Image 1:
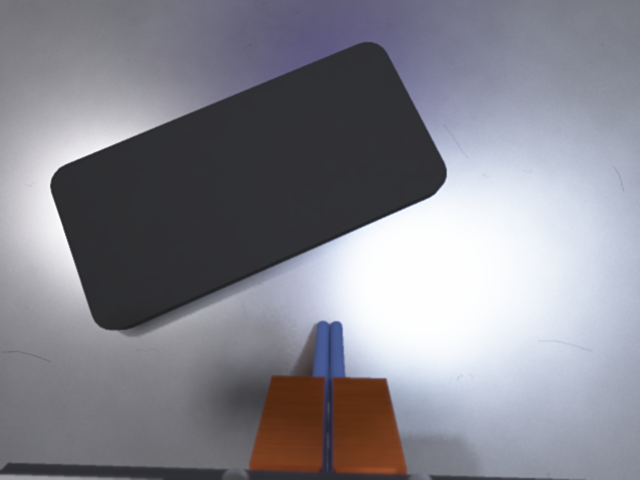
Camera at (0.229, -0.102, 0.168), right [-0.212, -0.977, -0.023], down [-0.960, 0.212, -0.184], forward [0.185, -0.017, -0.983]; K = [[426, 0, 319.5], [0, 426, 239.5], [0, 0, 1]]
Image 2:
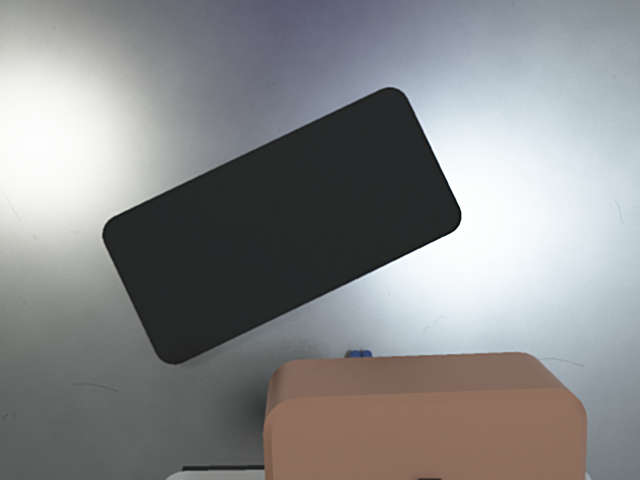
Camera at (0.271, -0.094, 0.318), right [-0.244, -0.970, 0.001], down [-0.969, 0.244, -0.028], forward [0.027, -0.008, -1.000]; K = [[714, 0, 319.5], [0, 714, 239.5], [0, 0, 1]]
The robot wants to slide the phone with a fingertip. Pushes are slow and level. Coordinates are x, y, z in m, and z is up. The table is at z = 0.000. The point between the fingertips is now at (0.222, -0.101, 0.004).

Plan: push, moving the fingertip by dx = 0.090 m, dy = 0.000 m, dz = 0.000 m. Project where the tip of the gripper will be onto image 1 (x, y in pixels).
(283, 123)

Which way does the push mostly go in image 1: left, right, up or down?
up

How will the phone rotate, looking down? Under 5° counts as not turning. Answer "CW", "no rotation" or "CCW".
CCW
